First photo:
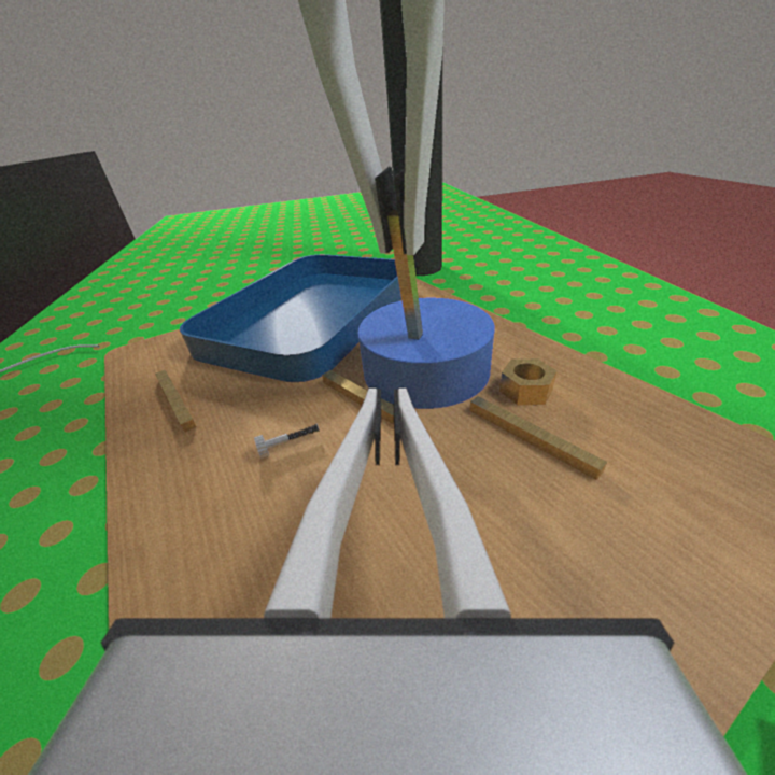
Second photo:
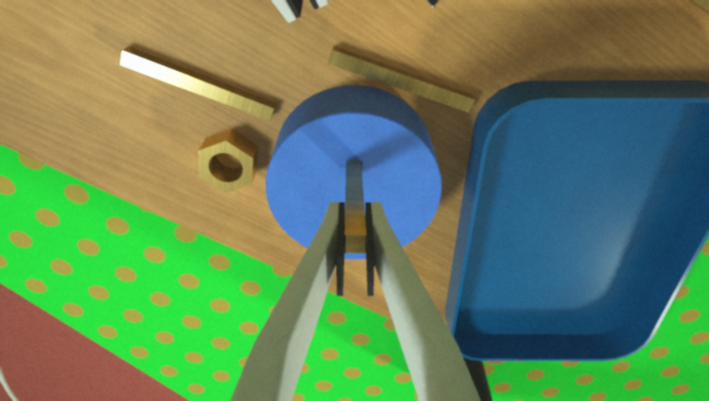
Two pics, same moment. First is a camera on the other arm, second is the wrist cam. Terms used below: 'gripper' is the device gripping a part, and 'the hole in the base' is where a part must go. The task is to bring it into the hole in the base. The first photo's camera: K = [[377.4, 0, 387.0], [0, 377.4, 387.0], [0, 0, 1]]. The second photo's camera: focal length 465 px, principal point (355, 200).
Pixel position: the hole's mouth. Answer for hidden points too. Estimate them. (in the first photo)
(415, 336)
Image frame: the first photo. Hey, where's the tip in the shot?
(415, 335)
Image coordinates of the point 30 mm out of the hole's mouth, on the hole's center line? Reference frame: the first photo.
(413, 296)
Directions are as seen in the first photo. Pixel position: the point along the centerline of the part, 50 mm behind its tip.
(406, 271)
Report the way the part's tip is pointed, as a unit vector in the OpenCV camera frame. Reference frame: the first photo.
[0.17, 0.68, 0.71]
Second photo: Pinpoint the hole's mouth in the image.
(354, 167)
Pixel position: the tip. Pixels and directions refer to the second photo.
(353, 167)
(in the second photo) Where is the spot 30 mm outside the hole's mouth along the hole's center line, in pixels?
(354, 198)
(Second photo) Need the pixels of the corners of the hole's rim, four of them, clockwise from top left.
(346, 160), (362, 161), (362, 174), (346, 174)
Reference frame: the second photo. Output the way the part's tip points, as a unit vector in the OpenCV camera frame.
[-0.01, -0.40, 0.91]
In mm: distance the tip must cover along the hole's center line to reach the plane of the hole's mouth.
1 mm
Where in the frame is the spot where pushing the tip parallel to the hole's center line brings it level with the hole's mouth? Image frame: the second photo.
(353, 166)
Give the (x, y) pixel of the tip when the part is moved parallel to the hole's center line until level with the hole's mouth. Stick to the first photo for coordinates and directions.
(415, 336)
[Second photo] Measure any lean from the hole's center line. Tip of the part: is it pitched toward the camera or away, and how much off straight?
Away, 11°
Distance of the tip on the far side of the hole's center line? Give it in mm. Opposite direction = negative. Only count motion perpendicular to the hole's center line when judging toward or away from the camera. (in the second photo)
-1
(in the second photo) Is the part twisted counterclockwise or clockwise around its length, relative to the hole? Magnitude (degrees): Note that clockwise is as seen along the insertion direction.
Counterclockwise, 2 degrees
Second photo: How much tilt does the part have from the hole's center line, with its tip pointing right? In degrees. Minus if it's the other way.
-1
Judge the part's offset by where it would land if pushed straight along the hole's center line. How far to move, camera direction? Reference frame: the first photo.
1 mm away from the camera.
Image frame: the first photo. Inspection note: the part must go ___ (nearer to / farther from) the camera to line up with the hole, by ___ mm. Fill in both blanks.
Farther from, 1 mm
